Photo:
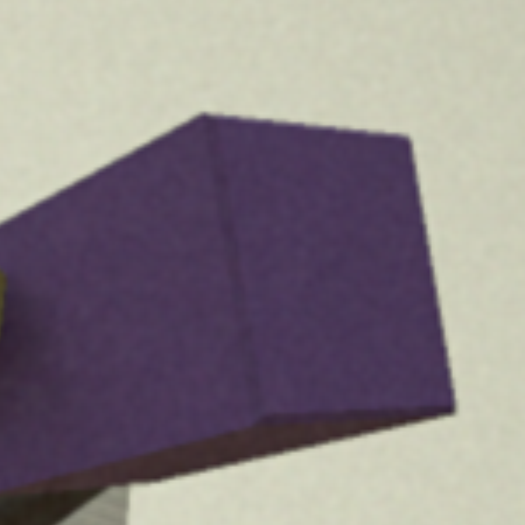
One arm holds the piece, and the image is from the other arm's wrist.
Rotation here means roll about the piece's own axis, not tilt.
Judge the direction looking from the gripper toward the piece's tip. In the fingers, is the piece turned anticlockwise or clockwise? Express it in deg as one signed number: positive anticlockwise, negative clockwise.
-17

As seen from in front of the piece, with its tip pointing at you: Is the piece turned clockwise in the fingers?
no

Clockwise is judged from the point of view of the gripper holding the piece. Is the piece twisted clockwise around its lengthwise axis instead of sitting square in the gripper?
yes

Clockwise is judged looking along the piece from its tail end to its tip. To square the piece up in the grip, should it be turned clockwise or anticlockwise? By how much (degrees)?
17° anticlockwise
